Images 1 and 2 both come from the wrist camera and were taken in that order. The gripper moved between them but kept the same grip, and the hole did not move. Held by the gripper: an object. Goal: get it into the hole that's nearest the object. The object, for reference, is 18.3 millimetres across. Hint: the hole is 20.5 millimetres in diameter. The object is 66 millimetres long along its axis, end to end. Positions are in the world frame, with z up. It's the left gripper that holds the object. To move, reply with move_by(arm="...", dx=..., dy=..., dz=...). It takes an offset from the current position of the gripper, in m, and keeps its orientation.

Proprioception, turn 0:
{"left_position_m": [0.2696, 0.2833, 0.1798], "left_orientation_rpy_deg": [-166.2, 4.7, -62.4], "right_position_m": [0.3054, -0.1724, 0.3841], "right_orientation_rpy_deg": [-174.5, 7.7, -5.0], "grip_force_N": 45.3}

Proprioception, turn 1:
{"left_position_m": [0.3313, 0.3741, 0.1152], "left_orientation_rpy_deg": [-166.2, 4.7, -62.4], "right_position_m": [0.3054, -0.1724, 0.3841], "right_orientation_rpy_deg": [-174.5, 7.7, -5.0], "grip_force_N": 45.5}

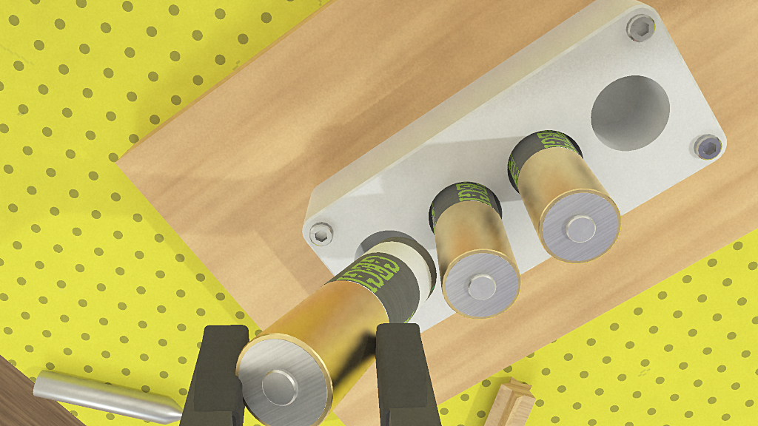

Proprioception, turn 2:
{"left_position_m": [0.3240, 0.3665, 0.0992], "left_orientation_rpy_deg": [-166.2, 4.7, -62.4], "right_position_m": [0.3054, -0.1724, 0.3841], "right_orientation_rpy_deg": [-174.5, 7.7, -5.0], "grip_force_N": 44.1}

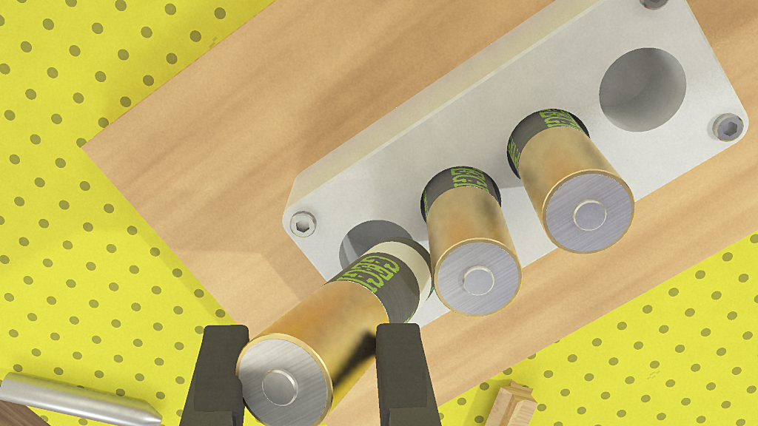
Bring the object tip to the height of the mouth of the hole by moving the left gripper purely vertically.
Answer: move_by(arm="left", dx=0.0000, dy=0.0000, dz=-0.0116)
